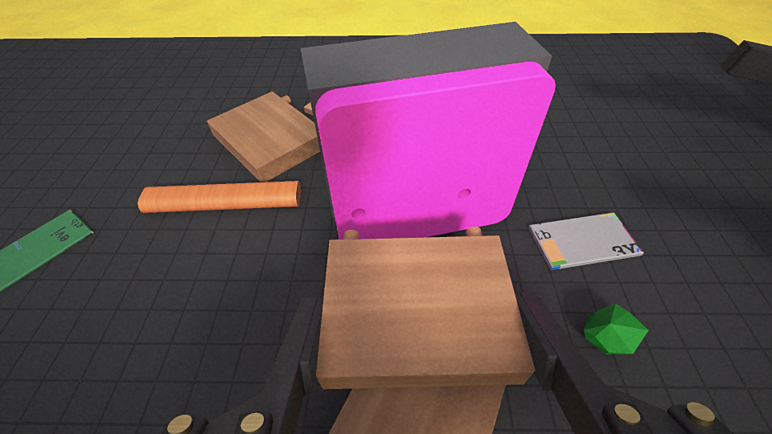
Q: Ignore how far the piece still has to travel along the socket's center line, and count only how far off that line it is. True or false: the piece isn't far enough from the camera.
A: True
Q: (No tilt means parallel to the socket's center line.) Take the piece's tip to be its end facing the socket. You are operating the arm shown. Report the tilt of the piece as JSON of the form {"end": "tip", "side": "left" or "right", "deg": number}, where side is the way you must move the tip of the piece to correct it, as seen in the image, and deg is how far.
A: {"end": "tip", "side": "left", "deg": 12}
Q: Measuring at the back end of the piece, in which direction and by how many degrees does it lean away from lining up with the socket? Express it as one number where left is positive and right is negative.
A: +12°
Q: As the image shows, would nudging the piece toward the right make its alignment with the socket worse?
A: No
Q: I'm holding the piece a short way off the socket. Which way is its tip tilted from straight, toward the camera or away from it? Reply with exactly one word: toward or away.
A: away
